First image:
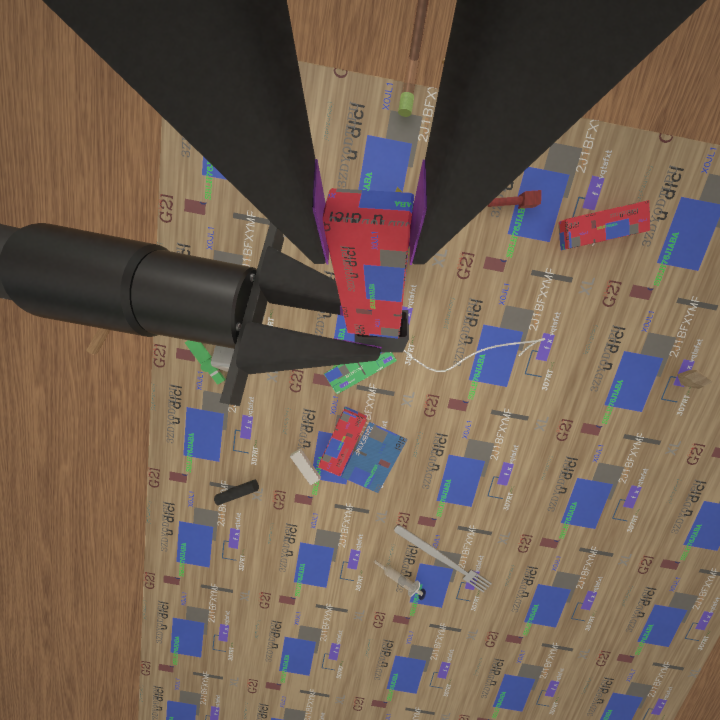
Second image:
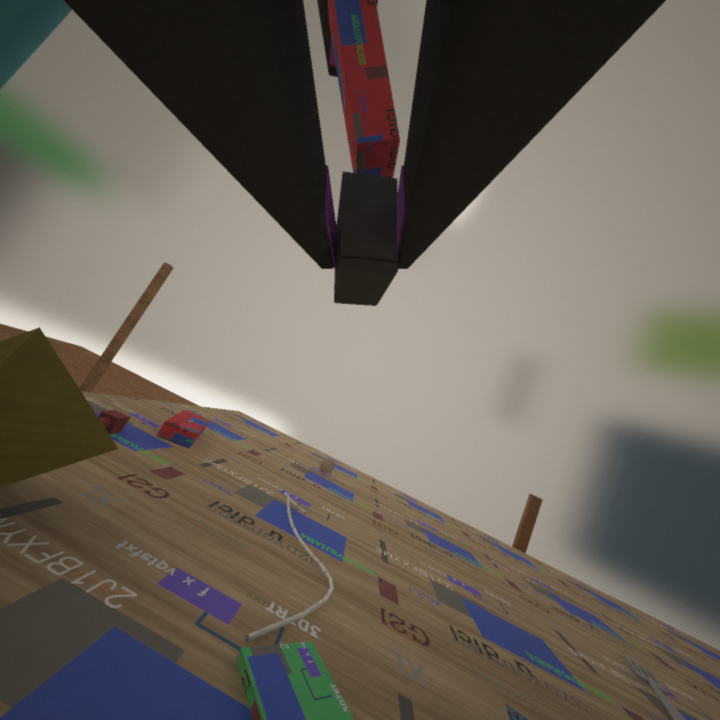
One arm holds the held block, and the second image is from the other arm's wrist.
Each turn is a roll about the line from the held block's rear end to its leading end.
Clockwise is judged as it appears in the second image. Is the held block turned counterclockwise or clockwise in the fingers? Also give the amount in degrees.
Counterclockwise, 8°
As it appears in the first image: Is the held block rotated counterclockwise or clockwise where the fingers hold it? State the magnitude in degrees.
Clockwise, 8°
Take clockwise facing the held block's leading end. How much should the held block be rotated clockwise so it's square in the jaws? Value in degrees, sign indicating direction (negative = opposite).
8
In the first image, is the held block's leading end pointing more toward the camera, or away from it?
Away
